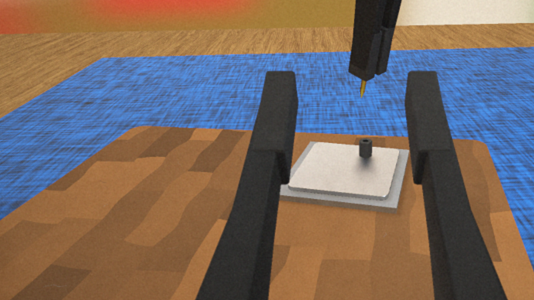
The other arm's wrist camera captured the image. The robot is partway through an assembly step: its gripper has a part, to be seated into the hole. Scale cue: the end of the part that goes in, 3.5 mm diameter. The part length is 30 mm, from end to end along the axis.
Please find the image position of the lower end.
[361, 97]
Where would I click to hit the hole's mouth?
[365, 140]
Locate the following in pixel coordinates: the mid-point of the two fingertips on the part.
[367, 71]
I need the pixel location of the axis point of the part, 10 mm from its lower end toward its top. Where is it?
[363, 85]
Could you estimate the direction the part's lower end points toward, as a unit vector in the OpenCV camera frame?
[-0.12, 0.83, 0.54]
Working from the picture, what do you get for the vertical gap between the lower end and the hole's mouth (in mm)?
31 mm
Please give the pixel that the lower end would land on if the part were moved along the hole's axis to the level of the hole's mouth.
[361, 139]
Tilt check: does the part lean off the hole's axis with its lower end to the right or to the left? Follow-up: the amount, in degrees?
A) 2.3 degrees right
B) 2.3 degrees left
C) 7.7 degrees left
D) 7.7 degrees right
C
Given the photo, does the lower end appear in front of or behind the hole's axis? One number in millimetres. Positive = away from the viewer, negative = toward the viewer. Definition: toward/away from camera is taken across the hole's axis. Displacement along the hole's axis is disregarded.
2
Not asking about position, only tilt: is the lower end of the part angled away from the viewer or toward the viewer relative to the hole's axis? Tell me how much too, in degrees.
Hard to tell from this view: probably between 0.0 degrees and 32.0 degrees away. I'd look again from closer, or from another side.
